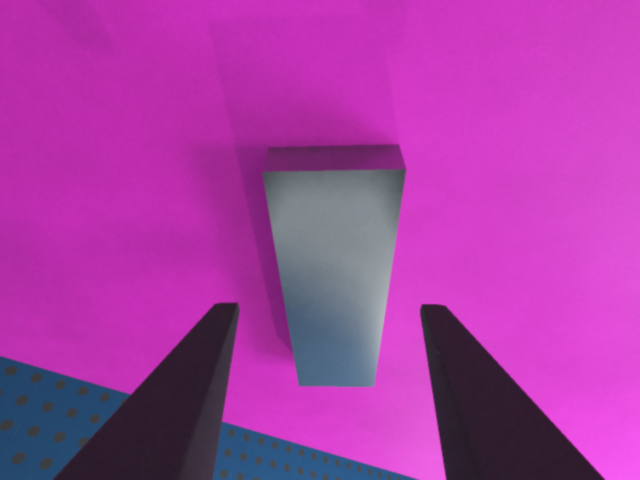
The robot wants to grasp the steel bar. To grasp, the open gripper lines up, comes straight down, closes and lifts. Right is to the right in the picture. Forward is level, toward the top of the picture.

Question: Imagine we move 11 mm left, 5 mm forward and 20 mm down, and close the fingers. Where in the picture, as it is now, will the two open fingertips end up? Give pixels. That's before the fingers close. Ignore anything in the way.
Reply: (216, 249) and (379, 249)

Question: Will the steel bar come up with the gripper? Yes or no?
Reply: No
